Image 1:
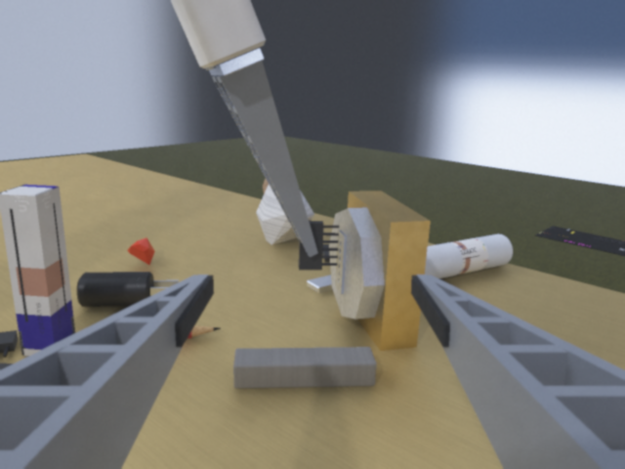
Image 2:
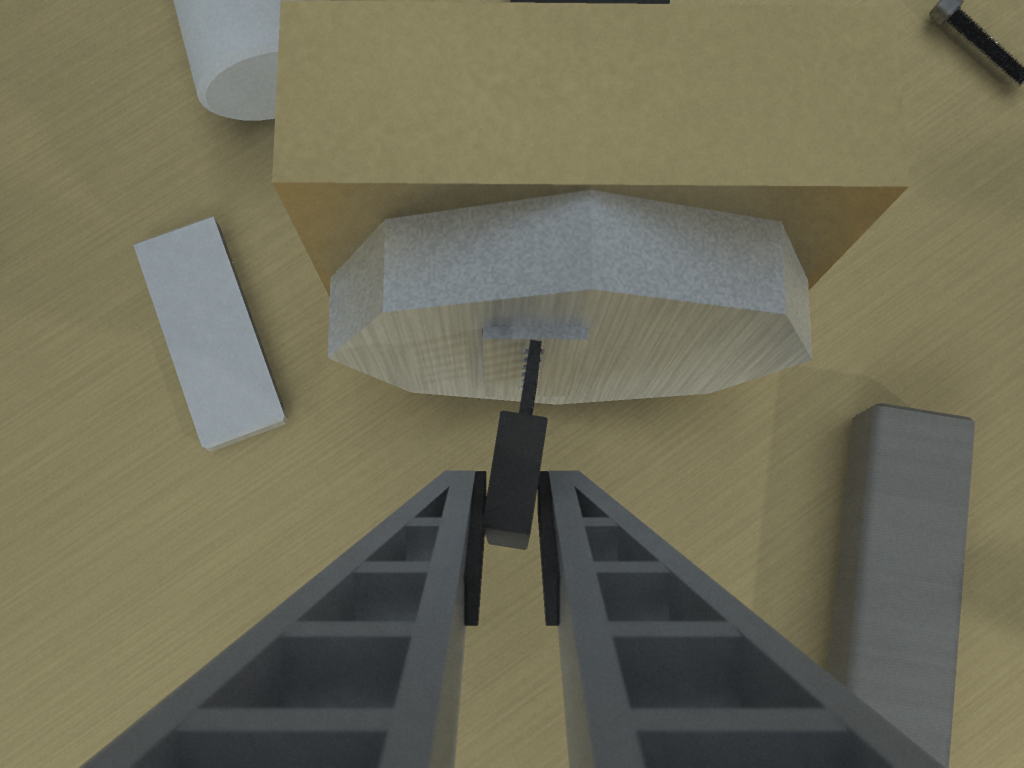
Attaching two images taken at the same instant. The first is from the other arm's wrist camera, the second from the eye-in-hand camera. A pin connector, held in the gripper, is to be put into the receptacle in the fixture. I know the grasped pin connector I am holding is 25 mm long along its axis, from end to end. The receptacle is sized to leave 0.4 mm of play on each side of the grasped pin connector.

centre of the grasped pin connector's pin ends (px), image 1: (338, 245)
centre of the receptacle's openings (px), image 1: (339, 262)
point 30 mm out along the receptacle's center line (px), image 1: (294, 264)
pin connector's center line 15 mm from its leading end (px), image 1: (315, 245)
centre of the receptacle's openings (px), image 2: (530, 371)
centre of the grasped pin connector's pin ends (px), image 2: (534, 363)
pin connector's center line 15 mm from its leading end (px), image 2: (517, 467)
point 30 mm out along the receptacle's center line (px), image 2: (531, 571)
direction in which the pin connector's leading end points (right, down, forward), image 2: [0.15, -0.97, 0.20]
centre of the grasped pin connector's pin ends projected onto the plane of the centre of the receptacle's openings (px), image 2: (534, 353)
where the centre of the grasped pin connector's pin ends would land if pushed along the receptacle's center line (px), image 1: (340, 245)
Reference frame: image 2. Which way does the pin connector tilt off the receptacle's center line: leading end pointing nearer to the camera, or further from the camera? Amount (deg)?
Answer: 0 deg
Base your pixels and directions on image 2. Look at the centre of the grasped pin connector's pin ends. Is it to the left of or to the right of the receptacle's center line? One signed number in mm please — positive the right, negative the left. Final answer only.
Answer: 0
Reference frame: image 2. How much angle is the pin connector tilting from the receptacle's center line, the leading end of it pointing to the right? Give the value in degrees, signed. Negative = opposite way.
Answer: 9
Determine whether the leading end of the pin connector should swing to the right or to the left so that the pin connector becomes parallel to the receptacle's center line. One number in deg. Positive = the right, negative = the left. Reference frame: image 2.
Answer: -9
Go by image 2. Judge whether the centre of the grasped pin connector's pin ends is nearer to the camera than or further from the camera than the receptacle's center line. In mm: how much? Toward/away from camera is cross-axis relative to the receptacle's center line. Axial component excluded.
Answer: 11 mm nearer
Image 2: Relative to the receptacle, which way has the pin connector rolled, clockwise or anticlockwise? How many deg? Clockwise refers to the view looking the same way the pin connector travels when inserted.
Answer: 1 deg anticlockwise
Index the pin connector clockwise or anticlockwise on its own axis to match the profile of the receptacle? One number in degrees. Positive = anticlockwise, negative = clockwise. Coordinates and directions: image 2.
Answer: -1
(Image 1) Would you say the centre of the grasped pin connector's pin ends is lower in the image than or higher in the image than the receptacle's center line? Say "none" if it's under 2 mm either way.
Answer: higher
